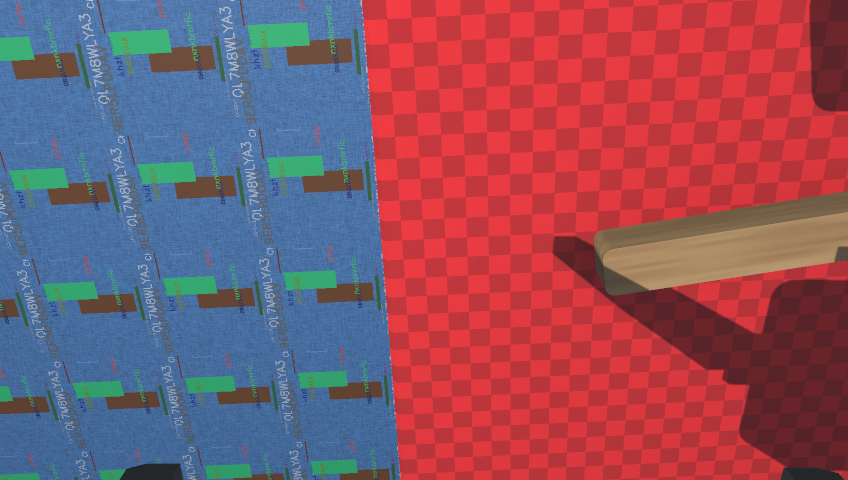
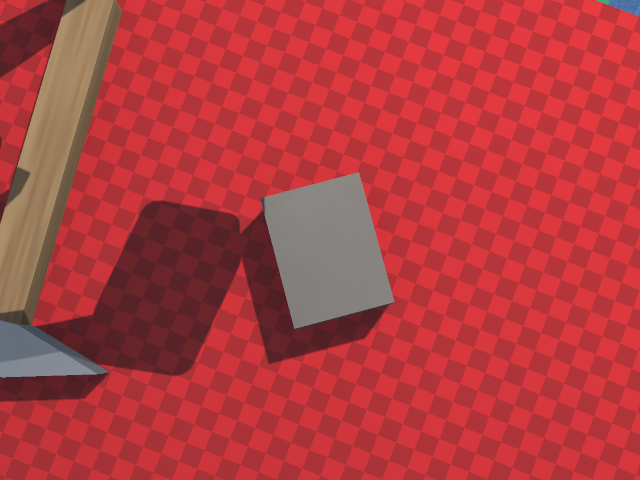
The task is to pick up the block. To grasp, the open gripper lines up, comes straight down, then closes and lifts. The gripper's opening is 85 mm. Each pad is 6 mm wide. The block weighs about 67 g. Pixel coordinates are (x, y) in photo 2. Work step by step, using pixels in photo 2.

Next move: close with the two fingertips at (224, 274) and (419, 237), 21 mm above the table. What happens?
Way in: clear.
The fingers overlap it by 9 mm from their tips.
Width at the pads: 43 mm
Once gripped, the pads press on it head-on.
Weight: about 67 g
Center of mass: (326, 253), 1 mm horizontally from the middle of where it's gripped
The pads can hold that.
Answer: It's held firmly, and lifts cleanly.
